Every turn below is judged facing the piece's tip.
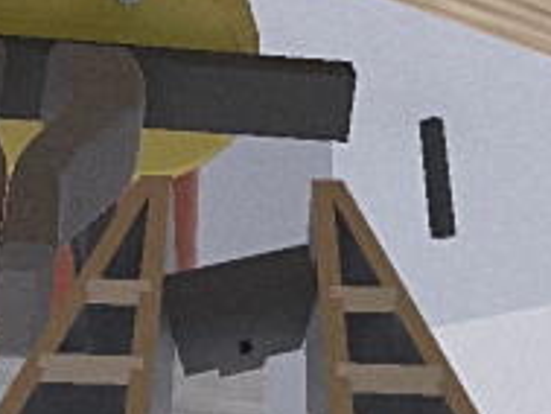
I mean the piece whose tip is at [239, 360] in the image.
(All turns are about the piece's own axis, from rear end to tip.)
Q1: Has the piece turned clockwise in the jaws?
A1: yes
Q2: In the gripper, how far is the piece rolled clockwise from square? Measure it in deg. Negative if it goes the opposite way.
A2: 12
